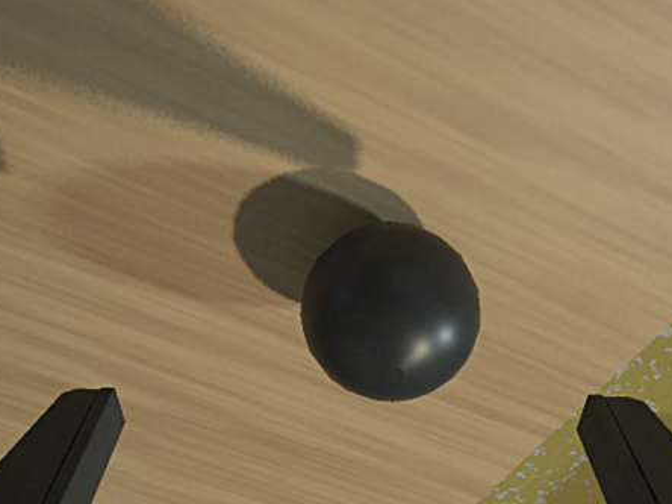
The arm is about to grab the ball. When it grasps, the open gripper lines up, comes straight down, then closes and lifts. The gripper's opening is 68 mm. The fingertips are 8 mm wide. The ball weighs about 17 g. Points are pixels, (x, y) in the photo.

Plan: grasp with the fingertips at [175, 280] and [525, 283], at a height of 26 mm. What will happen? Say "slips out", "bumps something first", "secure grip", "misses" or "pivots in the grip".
slips out
